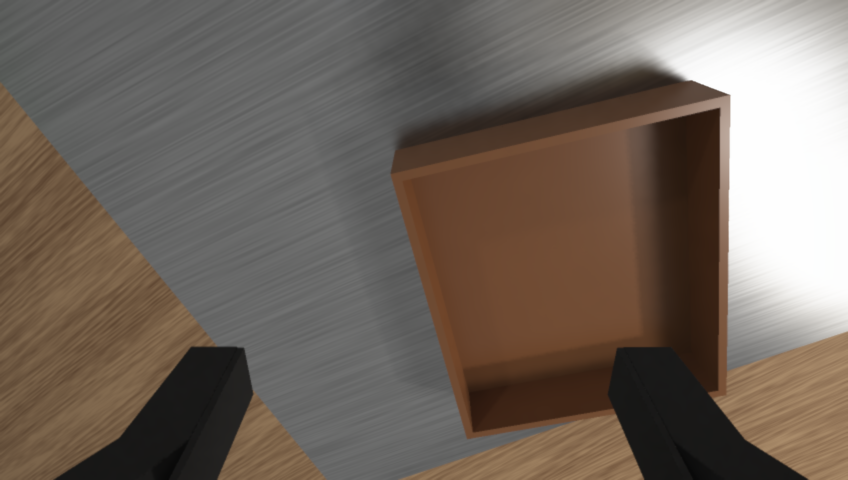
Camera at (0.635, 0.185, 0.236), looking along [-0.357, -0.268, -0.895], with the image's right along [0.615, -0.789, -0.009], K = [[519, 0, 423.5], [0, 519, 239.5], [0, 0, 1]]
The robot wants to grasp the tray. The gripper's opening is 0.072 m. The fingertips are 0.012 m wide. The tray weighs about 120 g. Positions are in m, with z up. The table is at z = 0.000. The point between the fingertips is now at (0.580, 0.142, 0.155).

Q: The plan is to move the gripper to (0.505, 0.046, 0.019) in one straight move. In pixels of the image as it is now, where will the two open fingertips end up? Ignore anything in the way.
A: (416, 372) and (551, 372)

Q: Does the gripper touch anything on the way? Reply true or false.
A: false

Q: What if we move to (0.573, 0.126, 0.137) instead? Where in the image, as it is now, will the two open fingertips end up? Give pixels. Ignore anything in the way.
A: (315, 370) and (612, 371)

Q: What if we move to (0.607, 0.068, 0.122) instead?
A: (568, 358) and (832, 359)
